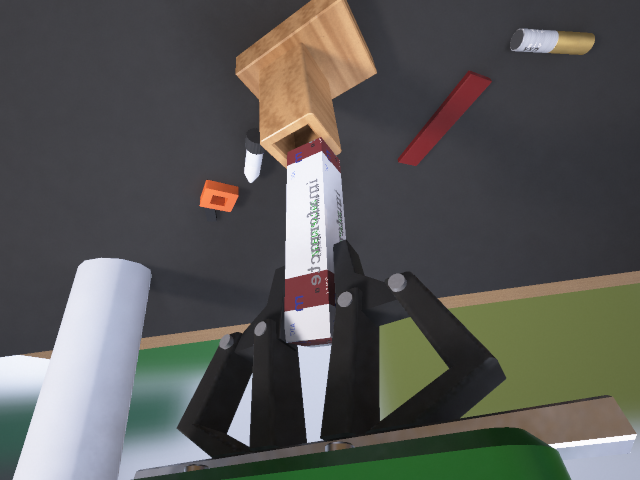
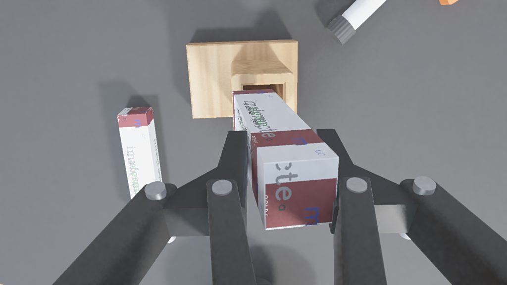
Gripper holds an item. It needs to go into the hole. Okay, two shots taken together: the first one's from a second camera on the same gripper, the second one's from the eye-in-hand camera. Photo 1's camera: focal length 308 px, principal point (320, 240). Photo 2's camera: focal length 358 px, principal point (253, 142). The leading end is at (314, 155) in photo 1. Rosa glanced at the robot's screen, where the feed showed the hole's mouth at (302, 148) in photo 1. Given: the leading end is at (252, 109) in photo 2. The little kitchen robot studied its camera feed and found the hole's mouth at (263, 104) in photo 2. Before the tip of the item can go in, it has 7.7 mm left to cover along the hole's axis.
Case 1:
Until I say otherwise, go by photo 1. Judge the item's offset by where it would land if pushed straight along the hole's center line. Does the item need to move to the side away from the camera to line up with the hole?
Yes
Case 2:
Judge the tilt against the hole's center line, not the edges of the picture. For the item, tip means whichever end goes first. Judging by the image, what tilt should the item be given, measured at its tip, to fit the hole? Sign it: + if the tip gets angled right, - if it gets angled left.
-4°
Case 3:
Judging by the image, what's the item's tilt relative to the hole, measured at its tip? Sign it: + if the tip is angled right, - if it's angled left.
4°
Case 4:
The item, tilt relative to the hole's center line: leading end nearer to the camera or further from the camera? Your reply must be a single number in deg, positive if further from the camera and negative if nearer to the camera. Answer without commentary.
-2
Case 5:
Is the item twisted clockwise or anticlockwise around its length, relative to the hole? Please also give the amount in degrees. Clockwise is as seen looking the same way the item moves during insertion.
0°
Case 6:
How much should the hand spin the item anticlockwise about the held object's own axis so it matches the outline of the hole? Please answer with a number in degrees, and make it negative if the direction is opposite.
0
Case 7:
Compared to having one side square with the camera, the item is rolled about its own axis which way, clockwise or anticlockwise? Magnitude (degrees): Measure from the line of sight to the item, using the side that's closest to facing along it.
anticlockwise, 30°
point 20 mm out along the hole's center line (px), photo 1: (305, 182)
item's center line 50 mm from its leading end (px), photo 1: (317, 263)
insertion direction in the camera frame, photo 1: [-0.10, -0.87, 0.48]
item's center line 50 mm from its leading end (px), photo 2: (276, 151)
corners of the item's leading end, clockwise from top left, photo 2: (232, 90), (271, 88), (271, 126), (233, 129)
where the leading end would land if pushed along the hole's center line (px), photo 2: (251, 104)
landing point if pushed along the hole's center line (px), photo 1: (312, 143)
